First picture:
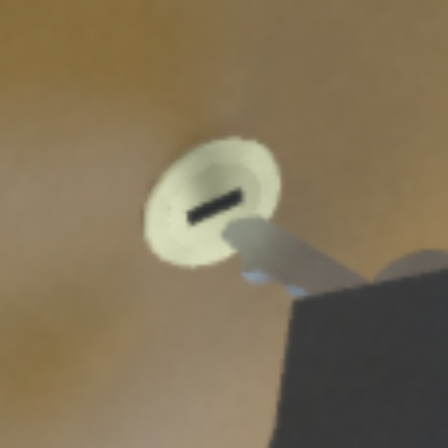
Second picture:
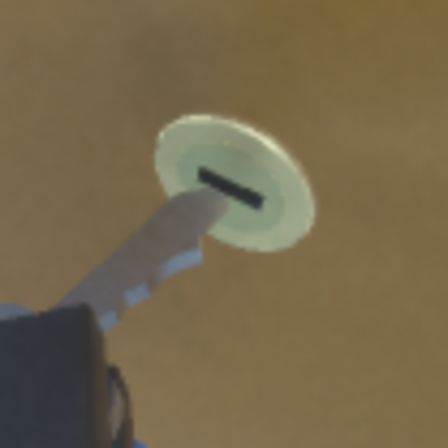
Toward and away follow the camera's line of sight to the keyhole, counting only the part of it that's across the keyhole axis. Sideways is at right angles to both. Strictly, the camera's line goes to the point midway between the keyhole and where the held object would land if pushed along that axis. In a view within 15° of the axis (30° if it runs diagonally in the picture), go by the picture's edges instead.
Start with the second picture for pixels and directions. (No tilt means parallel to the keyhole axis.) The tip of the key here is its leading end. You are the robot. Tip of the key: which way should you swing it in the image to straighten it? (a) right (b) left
b
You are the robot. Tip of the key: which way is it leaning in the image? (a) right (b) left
a
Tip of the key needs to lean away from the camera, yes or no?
Yes
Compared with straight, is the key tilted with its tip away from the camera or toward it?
It's tilted with its tip toward the camera.
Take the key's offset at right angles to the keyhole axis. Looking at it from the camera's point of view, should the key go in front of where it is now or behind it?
behind
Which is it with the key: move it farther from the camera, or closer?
Move it farther from the camera, 1.9 mm.
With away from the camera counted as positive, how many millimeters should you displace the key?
1.9 mm
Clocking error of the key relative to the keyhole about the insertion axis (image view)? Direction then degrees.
CCW 17.8 deg
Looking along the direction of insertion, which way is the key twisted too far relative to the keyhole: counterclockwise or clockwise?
counterclockwise
